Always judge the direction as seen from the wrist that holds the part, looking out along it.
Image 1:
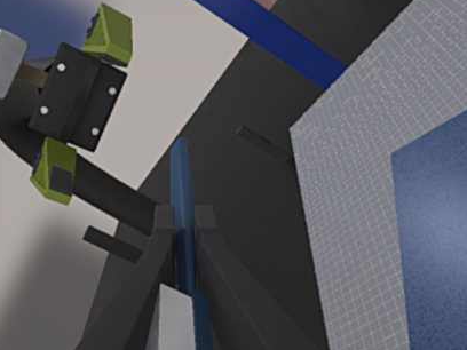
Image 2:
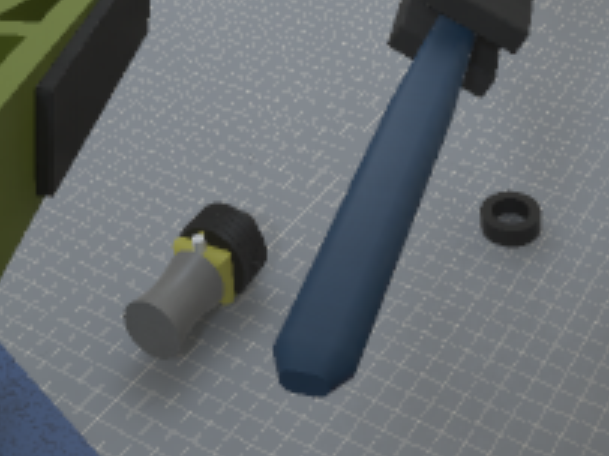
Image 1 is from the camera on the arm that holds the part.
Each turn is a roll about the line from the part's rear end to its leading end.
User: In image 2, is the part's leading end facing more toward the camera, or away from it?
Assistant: toward
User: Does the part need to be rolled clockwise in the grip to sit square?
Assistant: no
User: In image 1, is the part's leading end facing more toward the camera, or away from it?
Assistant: away
